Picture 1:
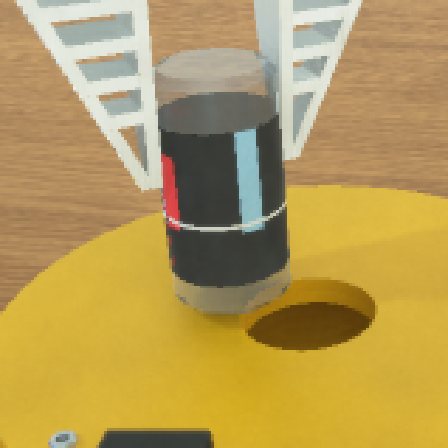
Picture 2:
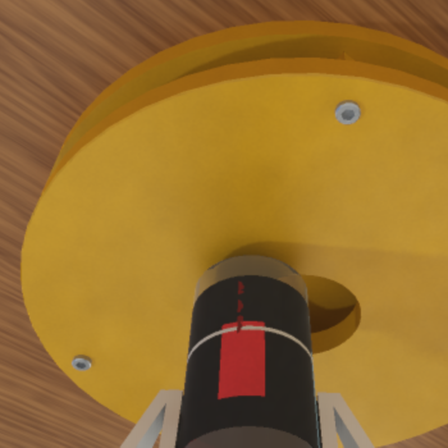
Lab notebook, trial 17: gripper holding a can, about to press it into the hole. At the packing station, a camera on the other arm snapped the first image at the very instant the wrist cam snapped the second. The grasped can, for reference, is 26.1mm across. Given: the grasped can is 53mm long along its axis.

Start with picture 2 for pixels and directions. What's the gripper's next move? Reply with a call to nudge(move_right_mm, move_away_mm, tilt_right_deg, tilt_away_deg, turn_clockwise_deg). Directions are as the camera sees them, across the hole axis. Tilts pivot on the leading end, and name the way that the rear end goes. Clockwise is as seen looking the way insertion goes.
nudge(11.9, 13.6, -1, 0, 0)
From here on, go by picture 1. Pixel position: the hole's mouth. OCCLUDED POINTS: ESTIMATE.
(308, 312)
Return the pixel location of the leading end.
(233, 289)
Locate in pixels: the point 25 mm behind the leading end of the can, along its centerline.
(224, 189)
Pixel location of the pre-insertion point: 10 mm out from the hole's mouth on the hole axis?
(306, 273)
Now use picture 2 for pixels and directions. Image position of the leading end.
(251, 289)
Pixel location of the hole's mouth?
(300, 317)
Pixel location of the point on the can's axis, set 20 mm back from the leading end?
(250, 361)
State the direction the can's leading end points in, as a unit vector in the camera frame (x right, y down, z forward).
[-0.01, -0.57, 0.82]
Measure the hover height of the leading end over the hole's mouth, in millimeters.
3
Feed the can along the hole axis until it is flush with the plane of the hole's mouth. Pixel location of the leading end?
(251, 279)
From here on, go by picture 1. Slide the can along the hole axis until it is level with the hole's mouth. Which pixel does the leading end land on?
(235, 301)
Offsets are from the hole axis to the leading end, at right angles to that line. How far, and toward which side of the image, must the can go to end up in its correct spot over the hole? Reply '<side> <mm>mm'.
right 16mm
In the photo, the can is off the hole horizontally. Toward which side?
The left side
